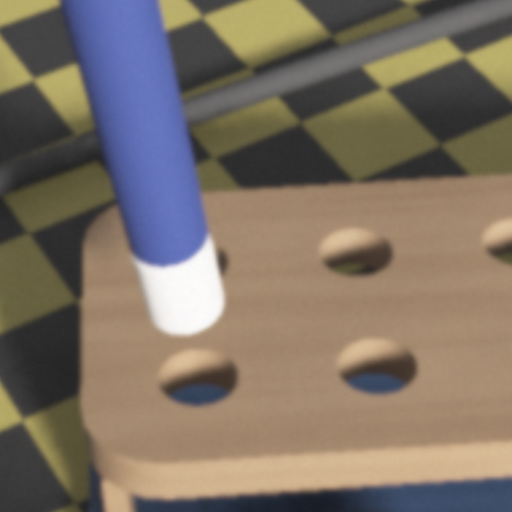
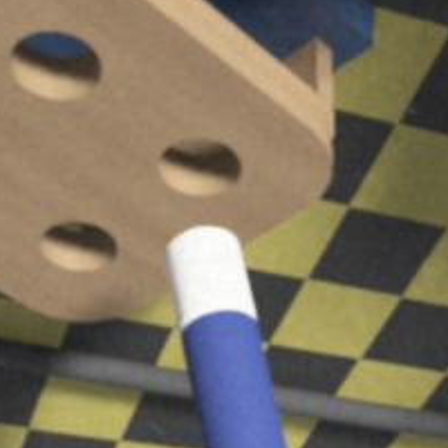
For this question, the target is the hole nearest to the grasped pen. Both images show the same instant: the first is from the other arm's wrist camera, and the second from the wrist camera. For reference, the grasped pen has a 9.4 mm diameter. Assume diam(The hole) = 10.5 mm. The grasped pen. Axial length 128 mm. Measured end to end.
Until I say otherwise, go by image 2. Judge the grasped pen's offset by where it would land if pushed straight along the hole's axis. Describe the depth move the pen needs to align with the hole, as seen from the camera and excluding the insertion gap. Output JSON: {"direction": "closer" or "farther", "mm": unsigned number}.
{"direction": "closer", "mm": 1.3}

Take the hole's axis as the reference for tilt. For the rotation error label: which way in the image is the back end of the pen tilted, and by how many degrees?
Right, 11°

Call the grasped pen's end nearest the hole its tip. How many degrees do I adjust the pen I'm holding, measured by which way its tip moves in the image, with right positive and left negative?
11°

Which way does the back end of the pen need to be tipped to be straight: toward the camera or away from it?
The back end needs to be tipped away from the camera.
